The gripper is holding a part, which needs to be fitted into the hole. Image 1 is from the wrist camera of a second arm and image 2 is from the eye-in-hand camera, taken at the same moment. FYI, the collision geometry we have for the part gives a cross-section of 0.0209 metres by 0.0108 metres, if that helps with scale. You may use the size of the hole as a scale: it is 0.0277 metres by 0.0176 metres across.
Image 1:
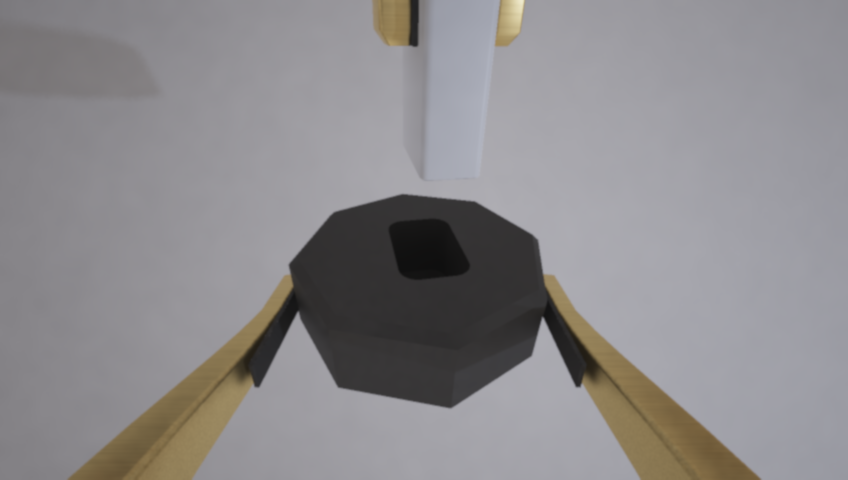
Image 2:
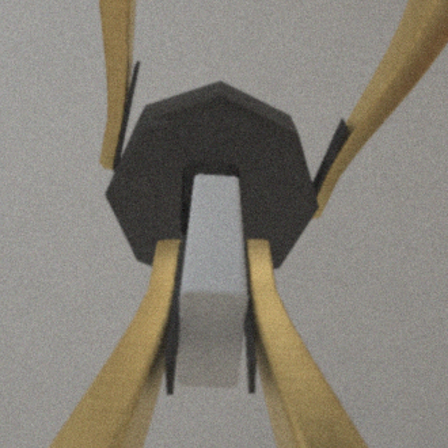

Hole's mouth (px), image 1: (426, 245)
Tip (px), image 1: (437, 159)
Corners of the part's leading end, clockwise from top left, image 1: (401, 143), (449, 142), (481, 178), (421, 182)
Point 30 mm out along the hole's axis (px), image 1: (430, 130)
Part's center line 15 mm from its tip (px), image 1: (441, 76)
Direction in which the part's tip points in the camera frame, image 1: [-0.03, 0.84, 0.54]
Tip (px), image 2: (214, 213)
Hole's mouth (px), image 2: (209, 202)
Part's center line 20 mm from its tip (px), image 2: (213, 257)
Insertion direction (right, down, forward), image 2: [-0.03, -0.43, 0.90]
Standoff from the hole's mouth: 0.0275 m
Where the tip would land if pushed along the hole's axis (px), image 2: (215, 170)
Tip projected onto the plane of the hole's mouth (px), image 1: (432, 270)
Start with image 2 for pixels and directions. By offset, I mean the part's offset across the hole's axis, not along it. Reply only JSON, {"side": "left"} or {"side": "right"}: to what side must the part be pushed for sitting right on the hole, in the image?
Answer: {"side": "left"}
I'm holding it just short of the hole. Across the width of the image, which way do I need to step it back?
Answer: To the left.
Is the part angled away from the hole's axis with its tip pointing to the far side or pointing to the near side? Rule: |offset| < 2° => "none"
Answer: none
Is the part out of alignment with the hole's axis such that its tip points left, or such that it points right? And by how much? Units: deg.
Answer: 0°
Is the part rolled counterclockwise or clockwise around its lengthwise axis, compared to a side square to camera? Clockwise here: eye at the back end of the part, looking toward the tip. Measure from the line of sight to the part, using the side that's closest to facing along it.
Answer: Clockwise
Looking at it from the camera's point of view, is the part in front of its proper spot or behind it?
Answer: front
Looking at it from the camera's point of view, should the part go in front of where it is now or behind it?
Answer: behind
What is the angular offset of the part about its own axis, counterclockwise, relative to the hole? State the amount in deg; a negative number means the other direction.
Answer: 0
